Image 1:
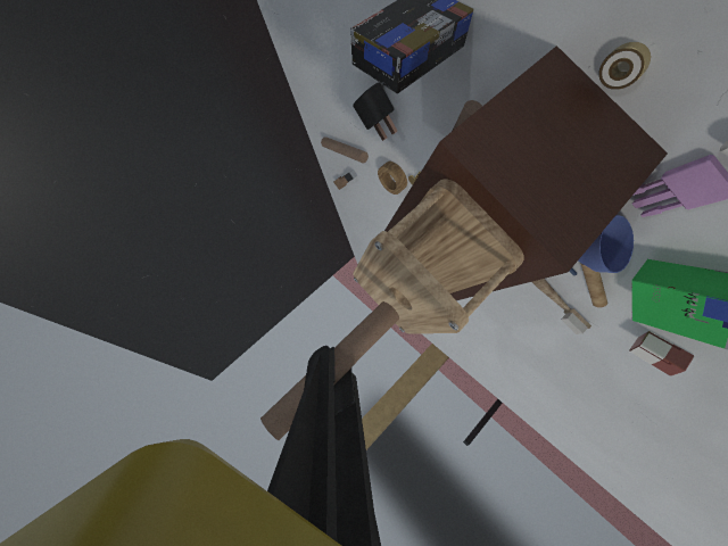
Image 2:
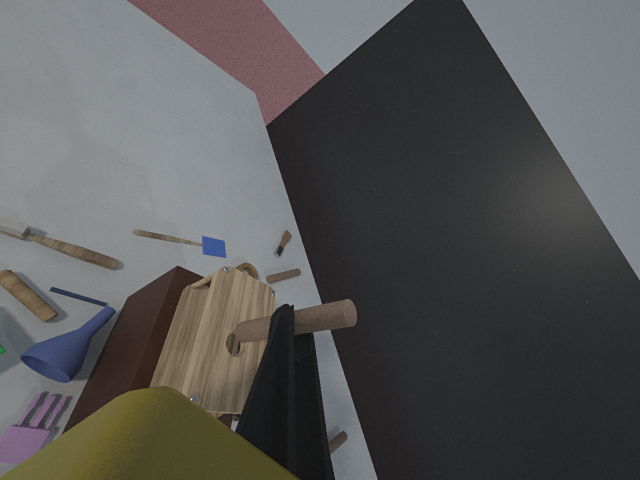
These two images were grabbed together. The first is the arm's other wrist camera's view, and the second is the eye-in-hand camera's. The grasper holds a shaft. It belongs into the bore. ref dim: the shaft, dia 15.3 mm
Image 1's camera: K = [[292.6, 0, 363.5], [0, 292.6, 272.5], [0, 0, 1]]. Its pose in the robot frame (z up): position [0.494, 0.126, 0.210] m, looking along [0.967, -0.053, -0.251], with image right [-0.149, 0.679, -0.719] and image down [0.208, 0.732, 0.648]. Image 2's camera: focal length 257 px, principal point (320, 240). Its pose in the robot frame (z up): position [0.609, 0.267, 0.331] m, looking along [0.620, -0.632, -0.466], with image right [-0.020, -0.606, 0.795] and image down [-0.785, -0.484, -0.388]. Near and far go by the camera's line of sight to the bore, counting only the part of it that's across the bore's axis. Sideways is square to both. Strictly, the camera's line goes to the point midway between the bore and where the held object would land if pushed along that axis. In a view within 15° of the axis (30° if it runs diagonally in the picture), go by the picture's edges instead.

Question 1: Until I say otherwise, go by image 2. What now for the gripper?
Tilt the shaft's rear end 5° up in the image and 2° away from the camera, pivoting on its tip. Shift the shaft 7 mm down in the image and 1 mm toward the camera. Then slide it straight in.
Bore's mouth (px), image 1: (400, 298)
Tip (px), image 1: (390, 310)
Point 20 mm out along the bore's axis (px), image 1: (377, 320)
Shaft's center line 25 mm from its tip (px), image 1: (362, 337)
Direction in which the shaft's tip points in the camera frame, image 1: [0.71, -0.62, 0.35]
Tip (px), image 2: (243, 331)
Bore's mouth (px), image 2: (237, 343)
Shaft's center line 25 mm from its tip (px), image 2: (266, 327)
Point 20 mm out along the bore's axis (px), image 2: (254, 337)
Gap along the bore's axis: 8 mm
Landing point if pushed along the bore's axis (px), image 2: (236, 334)
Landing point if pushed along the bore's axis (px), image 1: (399, 301)
